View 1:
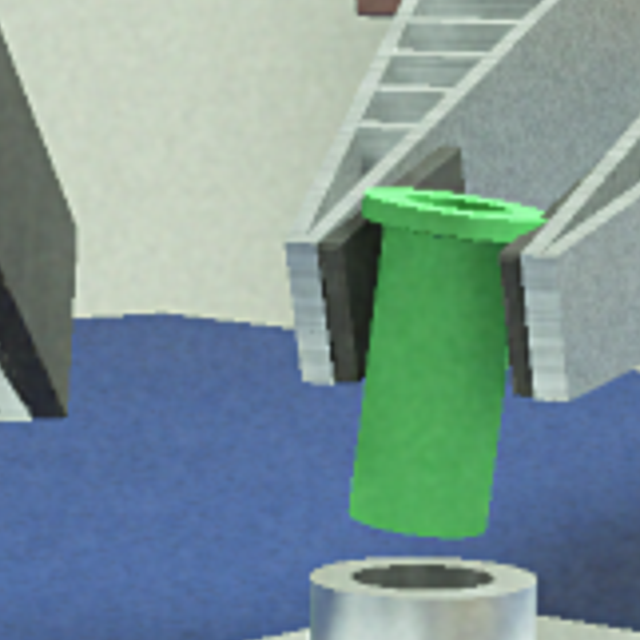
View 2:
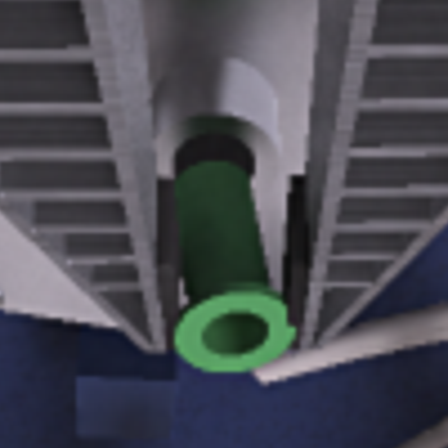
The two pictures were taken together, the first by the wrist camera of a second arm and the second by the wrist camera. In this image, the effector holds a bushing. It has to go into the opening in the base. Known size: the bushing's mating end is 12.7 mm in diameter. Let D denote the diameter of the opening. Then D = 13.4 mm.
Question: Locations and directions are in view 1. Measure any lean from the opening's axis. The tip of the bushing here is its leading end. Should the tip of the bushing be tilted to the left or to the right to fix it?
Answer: The tip should be tilted to the right.
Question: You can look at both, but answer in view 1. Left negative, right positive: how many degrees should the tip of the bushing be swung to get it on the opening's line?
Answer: 6°
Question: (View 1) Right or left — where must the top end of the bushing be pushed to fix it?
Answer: It must be pushed to the left.
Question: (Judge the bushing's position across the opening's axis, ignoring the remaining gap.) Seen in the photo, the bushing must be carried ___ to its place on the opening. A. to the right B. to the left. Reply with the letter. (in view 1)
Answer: A
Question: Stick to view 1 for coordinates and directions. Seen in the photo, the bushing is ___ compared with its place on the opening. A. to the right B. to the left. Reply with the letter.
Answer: B
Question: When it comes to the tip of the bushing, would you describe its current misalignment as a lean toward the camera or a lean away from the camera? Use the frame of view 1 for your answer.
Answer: Away
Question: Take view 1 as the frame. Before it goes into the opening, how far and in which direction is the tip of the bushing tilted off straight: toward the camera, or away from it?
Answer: 3° away from the camera
